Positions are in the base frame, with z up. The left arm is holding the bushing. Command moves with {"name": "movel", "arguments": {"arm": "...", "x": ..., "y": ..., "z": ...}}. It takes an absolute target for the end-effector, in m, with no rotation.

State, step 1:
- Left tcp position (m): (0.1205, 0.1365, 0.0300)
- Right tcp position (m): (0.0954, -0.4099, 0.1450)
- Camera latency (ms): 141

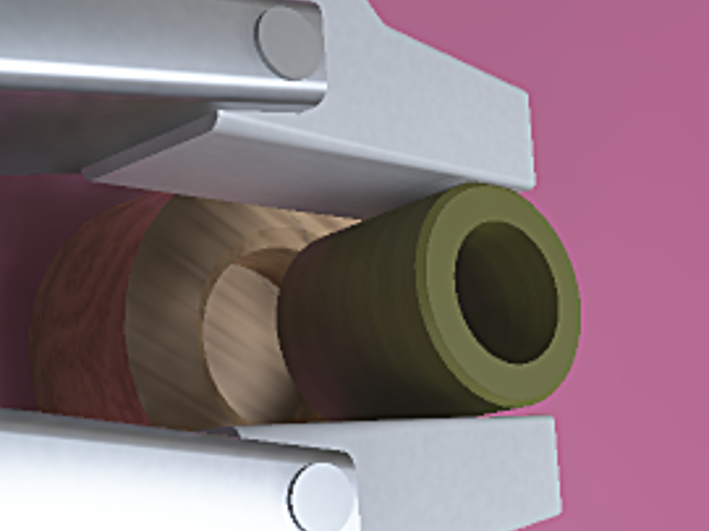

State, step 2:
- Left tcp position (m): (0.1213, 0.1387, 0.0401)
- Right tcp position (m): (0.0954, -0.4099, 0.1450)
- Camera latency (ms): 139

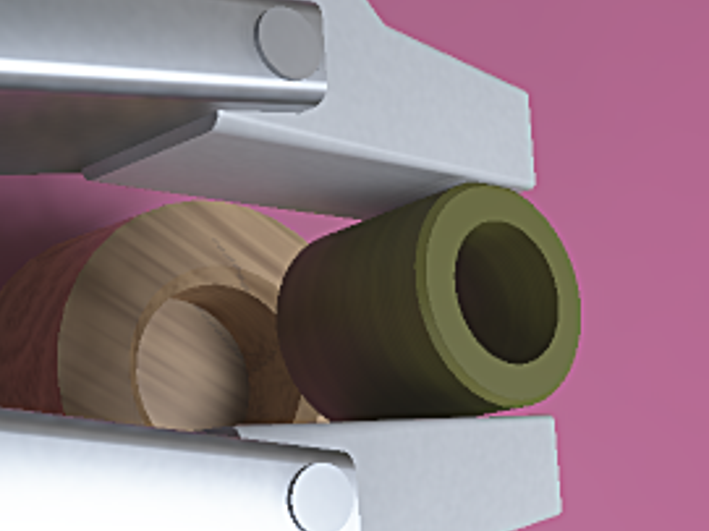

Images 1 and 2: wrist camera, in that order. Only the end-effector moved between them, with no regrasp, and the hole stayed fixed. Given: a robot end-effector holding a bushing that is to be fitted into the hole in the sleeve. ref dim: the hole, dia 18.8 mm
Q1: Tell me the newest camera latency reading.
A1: 139 ms
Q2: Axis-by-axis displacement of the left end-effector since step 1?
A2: (0.0008, 0.0022, 0.0101)
